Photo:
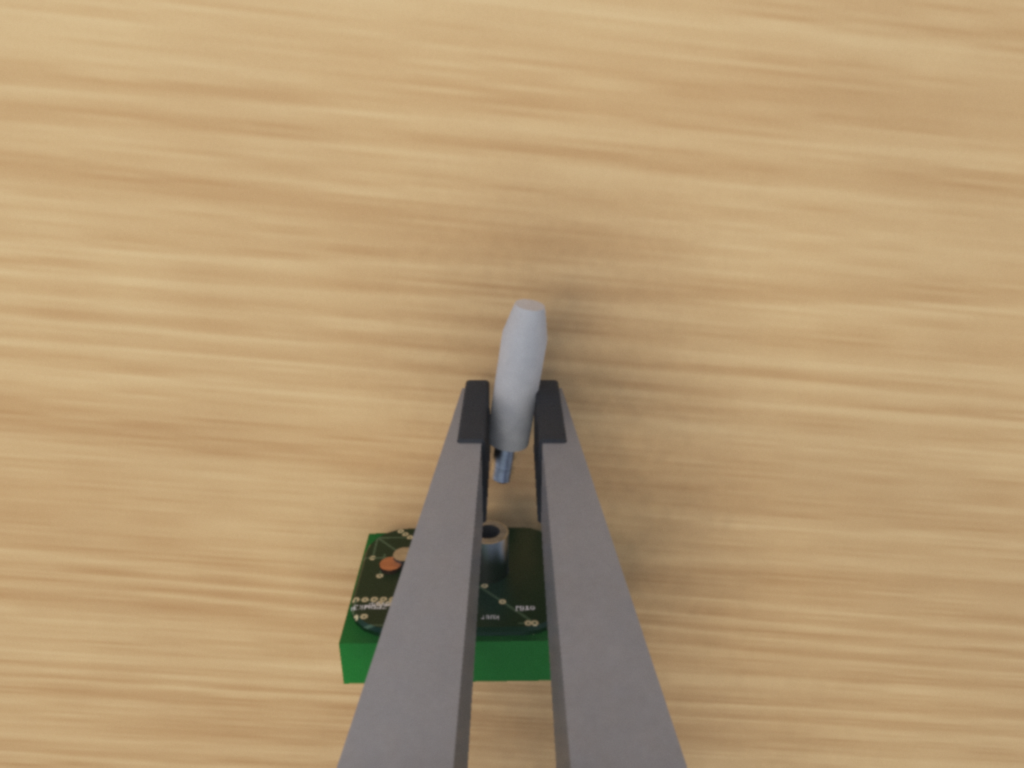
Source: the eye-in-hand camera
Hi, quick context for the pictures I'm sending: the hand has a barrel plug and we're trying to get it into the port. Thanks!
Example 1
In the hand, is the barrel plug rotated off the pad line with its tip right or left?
left
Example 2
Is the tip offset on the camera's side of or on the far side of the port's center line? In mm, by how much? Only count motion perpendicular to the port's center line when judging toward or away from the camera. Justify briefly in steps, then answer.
Tip at (501, 479), port at (488, 531)
Gap along the axis ≈ 16.8 mm
Pushed straight in, it lands at (501, 537)
Its miss has a component of 6.2 px towards the camera
Scale that way ≈ 2.37 px/mm
Offset = 6.2 / 2.37 = 2.6 mm
=> camera's side, 2.6 mm
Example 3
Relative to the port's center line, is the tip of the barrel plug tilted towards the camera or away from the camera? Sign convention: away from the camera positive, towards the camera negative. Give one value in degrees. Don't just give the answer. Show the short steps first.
If it were straight, the barrel plug would be seen about 59° from end-on
It's seen about 55° from end-on
Its rear end leans 59 - 55 = 4° towards the camera, so its tip points away from the camera
=> 4
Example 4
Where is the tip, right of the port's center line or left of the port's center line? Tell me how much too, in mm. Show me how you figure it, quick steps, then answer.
Tip at (501, 479), port at (488, 531)
Gap along the axis ≈ 16.8 mm
Pushed straight in, it lands at (501, 537)
Its miss has a component of 13.4 px right
Scale that way ≈ 4.01 px/mm
Offset = 13.4 / 4.01 = 3.3 mm
=> right, 3.3 mm
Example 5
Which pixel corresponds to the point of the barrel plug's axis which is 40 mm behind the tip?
(526, 325)
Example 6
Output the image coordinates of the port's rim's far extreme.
(488, 524)
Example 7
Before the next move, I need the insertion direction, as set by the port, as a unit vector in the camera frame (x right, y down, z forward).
[0.00, 0.92, 0.40]
